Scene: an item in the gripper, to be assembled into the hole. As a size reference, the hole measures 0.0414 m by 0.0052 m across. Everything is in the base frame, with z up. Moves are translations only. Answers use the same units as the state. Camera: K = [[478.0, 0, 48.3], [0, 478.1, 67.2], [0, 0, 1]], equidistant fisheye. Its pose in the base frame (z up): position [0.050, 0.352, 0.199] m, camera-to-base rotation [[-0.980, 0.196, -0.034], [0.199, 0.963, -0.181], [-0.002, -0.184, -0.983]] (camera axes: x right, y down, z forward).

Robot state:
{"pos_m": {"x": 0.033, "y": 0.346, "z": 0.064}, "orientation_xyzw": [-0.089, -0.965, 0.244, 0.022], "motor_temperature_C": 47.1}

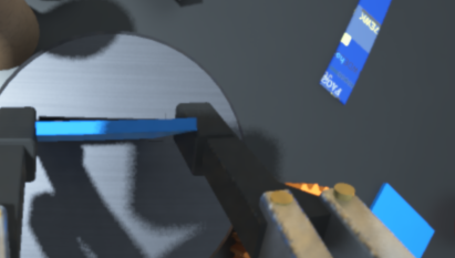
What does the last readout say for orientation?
[-0.089, -0.965, 0.244, 0.022]

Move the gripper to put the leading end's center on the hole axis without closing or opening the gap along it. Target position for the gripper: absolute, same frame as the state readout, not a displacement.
{"x": 0.031, "y": 0.343, "z": 0.064}

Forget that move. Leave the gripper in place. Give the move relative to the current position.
{"x": 0.000, "y": 0.000, "z": 0.000}
